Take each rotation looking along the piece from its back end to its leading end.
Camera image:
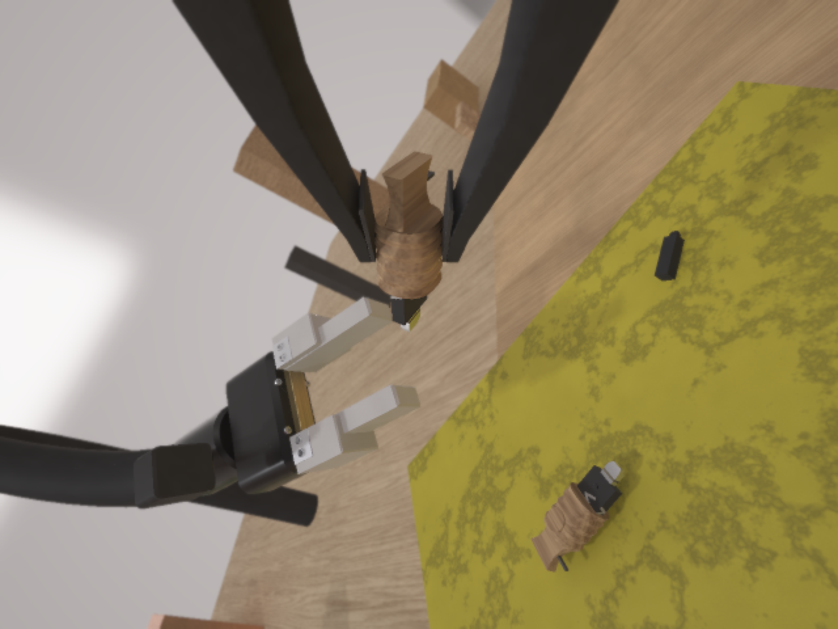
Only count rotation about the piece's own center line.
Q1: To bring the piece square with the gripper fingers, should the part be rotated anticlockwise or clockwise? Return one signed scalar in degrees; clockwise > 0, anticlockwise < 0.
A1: -29.2
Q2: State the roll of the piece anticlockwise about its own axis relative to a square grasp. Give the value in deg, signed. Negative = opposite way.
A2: -29.2
